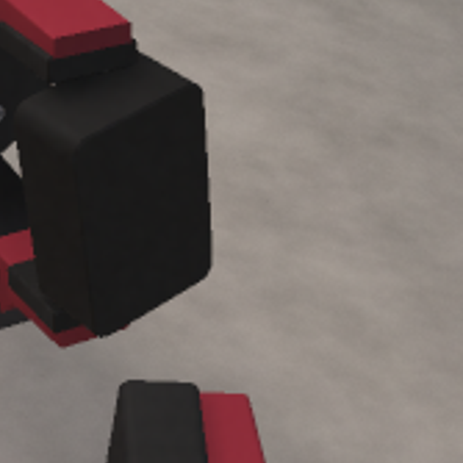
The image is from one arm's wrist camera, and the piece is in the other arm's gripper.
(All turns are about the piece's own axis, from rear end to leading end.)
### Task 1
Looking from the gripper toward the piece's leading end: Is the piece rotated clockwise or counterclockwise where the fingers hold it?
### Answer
clockwise
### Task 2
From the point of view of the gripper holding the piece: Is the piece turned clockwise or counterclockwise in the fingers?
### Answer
clockwise
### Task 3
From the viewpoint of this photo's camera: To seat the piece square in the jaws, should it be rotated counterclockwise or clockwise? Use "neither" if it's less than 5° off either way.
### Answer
clockwise
